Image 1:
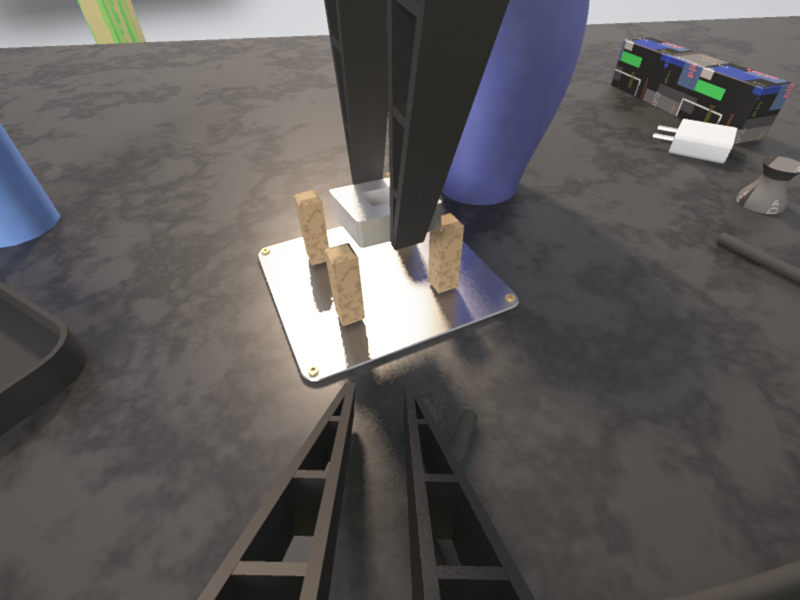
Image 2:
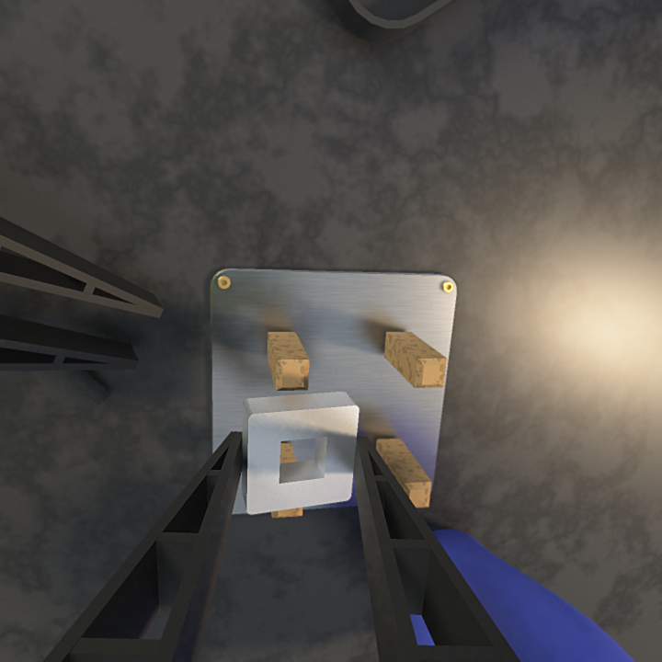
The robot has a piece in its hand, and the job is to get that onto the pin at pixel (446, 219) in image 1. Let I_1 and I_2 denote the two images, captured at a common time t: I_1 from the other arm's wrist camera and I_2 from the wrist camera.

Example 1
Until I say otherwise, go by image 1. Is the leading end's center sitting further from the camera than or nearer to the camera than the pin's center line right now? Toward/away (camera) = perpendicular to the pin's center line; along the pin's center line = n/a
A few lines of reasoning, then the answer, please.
Image 1: leading end at (385, 221), pin at (446, 219)
Image 2: leading end at (294, 442), pin at (288, 506)
Let g be the gap along the axis, d the offset away from image 1's camera, and s the offset to the right in image 1
s ≈ -27.5 mm
In image 1 it looks -2.1 mm out along the axis: 0.84 g + 0.54 d + 0.04 s = -2.1
In image 2 it looks 6.3 mm across the axis (right is positive): 0.78 d - 0.62 s = 6.3
Solving: g = 7.7 mm, d = -13.8 mm
Final answer: nearer
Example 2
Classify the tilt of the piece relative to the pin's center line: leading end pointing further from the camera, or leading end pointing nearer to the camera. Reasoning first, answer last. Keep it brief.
If it were straight, the piece would be seen about 57° from end-on
It's seen about 65° from end-on
Its back end leans 65 - 57 = 8° further from the camera, so its leading end points nearer to the camera
Final answer: nearer
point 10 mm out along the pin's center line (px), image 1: (448, 200)
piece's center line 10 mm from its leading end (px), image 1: (383, 199)
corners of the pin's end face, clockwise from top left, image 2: (278, 498), (298, 497), (298, 514), (278, 516)
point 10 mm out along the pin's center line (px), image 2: (291, 523)
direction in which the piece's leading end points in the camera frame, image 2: [-0.30, -0.30, 0.90]
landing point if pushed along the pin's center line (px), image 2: (291, 432)
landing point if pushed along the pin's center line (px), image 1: (386, 236)
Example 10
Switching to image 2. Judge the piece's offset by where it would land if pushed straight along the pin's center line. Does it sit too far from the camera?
No.
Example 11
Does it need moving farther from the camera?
Yes.
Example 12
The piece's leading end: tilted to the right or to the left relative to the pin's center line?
left
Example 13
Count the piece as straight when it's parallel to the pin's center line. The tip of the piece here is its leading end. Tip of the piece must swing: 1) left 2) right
2
